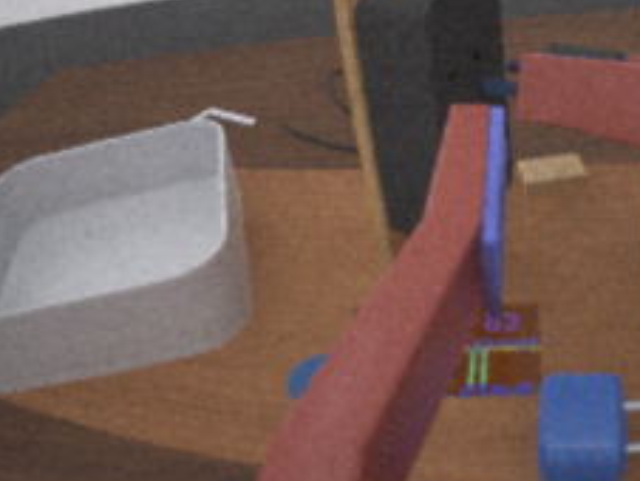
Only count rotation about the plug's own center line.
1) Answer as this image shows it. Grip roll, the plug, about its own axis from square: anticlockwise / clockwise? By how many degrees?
18° anticlockwise
